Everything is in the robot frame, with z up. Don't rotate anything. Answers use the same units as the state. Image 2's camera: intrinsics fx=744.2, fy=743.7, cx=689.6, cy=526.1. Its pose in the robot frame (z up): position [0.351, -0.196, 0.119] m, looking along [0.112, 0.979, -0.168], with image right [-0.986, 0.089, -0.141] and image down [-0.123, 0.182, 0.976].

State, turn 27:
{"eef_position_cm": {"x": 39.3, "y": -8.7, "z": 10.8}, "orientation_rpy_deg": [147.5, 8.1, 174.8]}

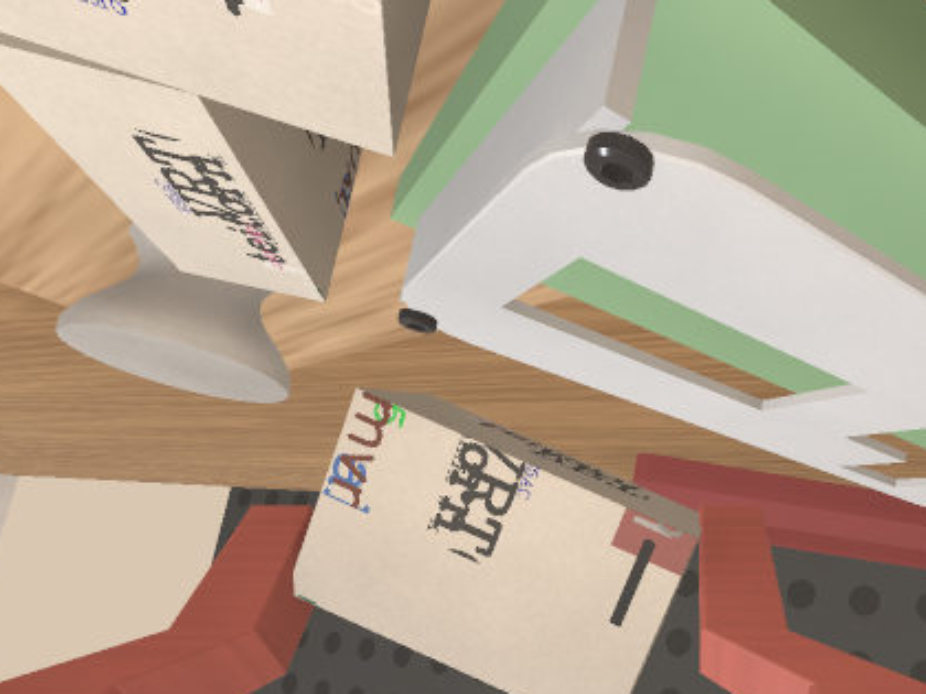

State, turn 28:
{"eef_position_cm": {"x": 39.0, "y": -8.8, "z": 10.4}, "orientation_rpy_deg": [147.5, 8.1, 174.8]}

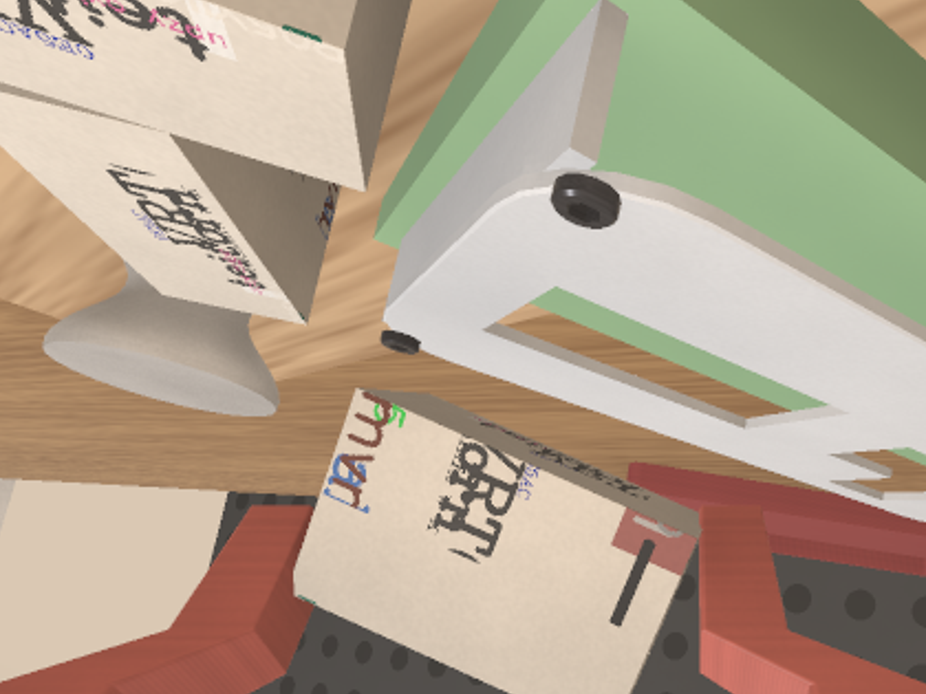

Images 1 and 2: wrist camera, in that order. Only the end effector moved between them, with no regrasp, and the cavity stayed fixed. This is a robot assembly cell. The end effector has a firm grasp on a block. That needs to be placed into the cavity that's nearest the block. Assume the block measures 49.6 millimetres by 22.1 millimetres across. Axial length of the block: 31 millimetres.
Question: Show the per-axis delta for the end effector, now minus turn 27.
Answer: {"x": -0.3, "y": -0.1, "z": -0.4}

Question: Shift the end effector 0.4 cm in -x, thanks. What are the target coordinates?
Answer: {"x": 38.6, "y": -8.8, "z": 10.4}
